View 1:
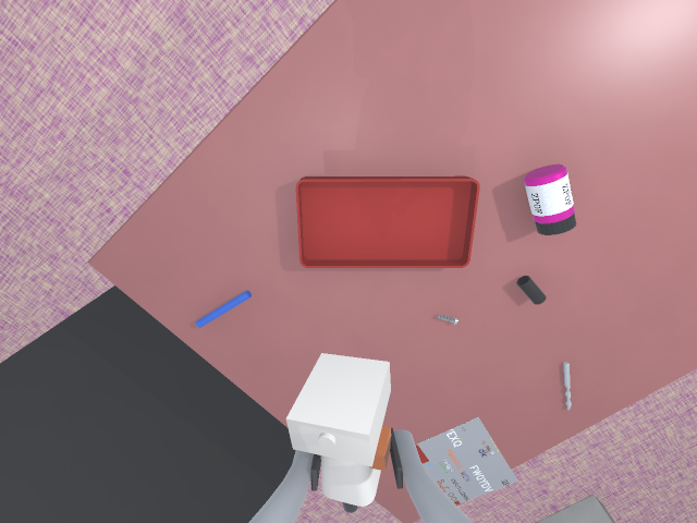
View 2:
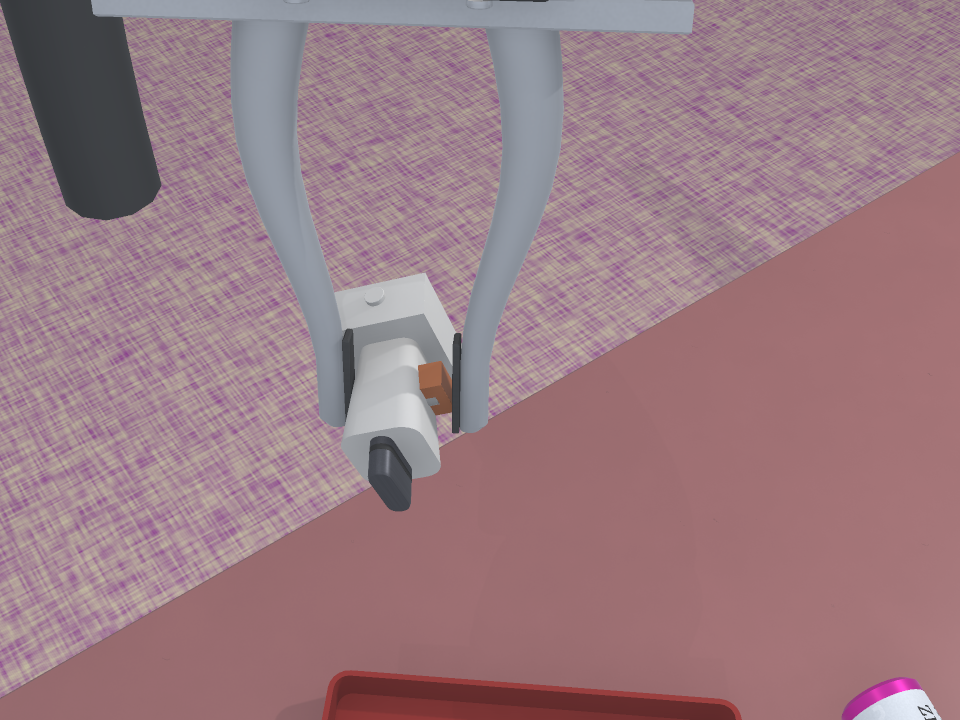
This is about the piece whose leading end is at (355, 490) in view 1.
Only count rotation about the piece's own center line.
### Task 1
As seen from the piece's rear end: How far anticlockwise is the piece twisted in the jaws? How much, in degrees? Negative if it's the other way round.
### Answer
-17

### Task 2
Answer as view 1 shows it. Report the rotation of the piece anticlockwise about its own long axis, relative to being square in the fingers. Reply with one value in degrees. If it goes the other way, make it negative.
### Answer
-17

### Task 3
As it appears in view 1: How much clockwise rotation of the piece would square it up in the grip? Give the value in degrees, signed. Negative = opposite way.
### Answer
-17

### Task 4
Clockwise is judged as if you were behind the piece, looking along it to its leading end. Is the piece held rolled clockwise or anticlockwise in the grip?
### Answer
clockwise
